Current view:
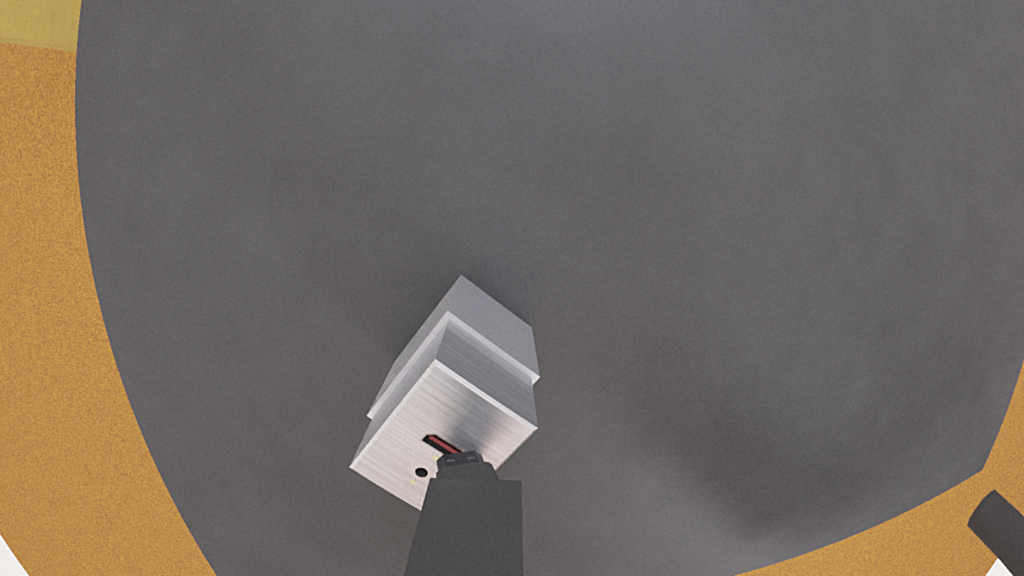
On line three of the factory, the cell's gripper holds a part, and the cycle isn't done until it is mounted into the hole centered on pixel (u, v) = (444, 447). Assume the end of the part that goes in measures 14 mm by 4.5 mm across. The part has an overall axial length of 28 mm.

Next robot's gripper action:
Swing the part's back end 14° left and 9° away from the camera, pivoting on its tip. Turn it 38° clockwise, as seen from its back end. Shift the part 4.9 mm left and 1.0 mm towards the camera. Then slide it straight in.
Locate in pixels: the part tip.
[458, 458]
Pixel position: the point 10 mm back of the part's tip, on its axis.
[465, 475]
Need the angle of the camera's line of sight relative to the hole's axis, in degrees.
37°
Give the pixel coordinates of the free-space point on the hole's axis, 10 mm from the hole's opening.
[440, 467]
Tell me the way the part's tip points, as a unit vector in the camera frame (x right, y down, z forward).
[-0.29, -0.17, 0.94]
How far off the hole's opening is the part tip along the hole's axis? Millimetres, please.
3.0 mm
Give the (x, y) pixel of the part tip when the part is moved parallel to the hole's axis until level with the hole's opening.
[459, 452]
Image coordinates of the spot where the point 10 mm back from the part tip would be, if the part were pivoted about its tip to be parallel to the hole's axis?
[455, 478]
